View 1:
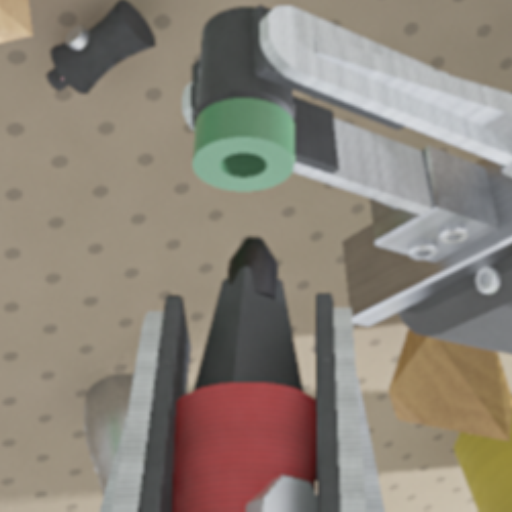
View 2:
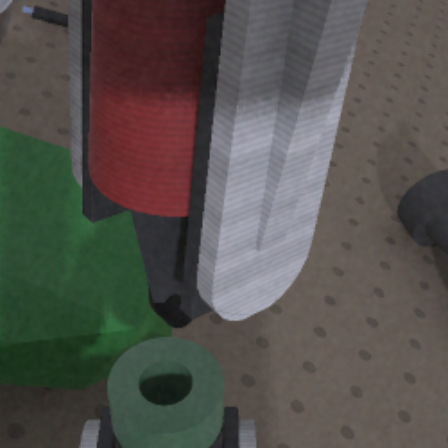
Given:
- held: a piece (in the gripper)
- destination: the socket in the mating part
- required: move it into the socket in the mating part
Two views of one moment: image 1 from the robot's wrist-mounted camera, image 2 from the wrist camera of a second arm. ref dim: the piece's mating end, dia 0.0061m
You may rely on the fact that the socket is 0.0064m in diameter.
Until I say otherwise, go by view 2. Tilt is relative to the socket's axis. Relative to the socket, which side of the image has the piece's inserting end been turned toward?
Left
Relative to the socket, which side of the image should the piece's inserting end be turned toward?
Right
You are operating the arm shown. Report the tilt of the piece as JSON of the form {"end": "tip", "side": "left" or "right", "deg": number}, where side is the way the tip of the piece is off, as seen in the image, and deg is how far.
{"end": "tip", "side": "left", "deg": 2}
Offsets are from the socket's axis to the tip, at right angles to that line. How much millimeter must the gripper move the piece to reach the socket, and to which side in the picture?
1.8 mm to the left
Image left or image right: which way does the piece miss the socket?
Image right
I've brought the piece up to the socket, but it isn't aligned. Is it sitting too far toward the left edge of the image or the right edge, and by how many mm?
The right edge, 1.8 mm
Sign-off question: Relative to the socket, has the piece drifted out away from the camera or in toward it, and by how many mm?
In toward the camera, 0.7 mm
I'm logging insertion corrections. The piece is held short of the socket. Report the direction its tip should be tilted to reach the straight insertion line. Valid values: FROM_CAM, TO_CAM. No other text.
FROM_CAM
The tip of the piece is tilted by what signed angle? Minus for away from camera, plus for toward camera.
+2°
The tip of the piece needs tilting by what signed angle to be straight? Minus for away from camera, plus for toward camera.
-2°
